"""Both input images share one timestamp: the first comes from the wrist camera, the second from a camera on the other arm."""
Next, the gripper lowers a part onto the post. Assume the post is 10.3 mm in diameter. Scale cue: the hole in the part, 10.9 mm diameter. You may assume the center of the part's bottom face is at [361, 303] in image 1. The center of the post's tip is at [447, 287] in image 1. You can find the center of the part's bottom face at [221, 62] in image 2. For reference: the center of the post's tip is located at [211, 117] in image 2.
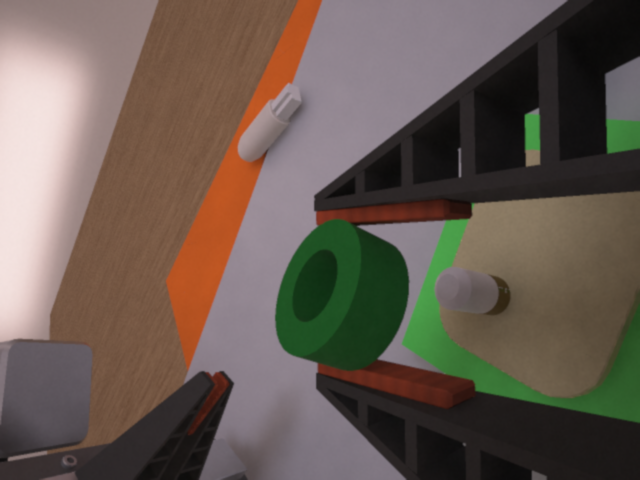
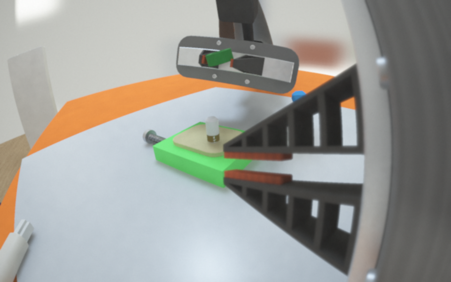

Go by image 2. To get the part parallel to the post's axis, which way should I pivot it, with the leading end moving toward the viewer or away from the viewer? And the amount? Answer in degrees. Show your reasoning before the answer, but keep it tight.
If it were straight, the part would be seen about 86° from end-on
It's seen about 84° from end-on
Its rear end leans 86 - 84 = 2° toward the viewer, so its leading end points away from the viewer
=> toward, 2°

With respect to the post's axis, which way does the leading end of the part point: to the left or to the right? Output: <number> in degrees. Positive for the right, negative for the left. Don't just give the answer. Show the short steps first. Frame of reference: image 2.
Leading end at [221, 62]
10 mm back along its center line: [217, 50]
If it were straight, that would be at [220, 50]
The difference has a component of 2.9 px to the left
At about 1.3 px/mm, that's 2.9 / 1.3 = 2.2 mm
Its rear end leans asin(2.2 / 10) = 13° that way, so its leading end points to the right
=> 13

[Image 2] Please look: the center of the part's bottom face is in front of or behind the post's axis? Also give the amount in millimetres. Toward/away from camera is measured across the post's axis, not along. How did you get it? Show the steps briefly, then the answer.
Image 2: leading end at [221, 62], post at [211, 117]
Image 1: leading end at [361, 303], post at [447, 287]
Let g be the gap along the axis, d the offset away from image 2's camera, and s the offset to the right in image 2
s ≈ 10.7 mm
In image 2 it looks 42.3 mm out along the axis: 0.95 g + 0.33 d - 0.01 s = 42.3
In image 1 it looks 12.0 mm out along the axis: 0.59 g - 0.73 d - 0.34 s = 12.0
Solving: g = 40.7 mm, d = 11.4 mm
=> behind, 11.4 mm
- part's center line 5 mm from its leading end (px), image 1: [335, 293]
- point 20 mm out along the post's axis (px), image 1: [388, 276]
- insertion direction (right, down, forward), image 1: [0.78, 0.17, 0.60]
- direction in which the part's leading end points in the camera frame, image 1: [0.80, 0.36, 0.48]
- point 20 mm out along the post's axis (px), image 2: [209, 92]
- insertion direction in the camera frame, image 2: [0.06, 0.90, 0.44]
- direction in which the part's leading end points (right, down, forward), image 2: [0.28, 0.84, 0.46]
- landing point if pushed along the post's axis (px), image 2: [224, 111]
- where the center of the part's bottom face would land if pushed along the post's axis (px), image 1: [503, 321]
